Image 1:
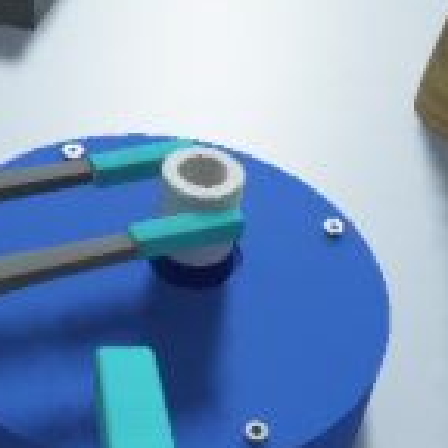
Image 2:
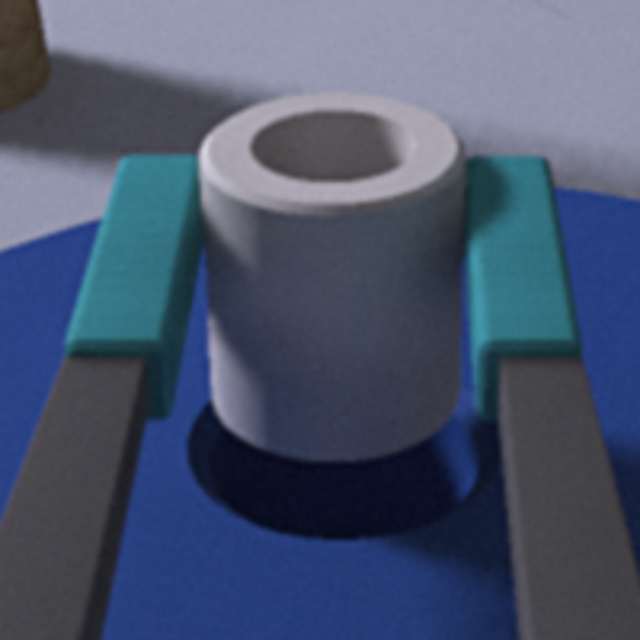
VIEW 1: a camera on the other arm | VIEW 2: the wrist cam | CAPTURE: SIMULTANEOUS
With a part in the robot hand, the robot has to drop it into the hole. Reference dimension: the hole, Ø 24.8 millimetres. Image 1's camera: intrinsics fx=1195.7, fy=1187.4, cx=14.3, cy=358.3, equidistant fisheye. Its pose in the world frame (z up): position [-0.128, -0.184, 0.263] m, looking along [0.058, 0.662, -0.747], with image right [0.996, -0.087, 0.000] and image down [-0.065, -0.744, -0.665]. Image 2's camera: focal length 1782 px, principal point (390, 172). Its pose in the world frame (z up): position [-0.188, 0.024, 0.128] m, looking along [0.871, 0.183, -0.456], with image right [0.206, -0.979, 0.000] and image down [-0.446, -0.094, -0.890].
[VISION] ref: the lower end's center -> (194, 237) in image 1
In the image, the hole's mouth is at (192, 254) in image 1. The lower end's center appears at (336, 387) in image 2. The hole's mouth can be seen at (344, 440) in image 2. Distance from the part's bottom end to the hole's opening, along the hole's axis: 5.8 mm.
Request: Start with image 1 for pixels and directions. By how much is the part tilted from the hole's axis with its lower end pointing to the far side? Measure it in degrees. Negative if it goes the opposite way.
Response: 0
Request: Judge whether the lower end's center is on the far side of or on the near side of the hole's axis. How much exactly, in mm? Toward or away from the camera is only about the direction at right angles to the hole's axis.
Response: 0.6 mm to the far side
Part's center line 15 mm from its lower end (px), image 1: (199, 197)
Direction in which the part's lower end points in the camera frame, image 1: [0.00, 0.66, 0.75]
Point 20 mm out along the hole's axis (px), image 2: (341, 251)
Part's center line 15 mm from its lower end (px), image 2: (334, 242)
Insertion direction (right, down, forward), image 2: [0.00, 0.89, 0.46]
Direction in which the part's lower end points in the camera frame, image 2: [0.00, 0.89, 0.46]
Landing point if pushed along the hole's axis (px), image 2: (337, 439)
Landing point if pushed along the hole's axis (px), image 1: (192, 252)
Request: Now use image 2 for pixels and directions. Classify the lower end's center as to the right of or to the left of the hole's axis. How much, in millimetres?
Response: 0.6 mm left
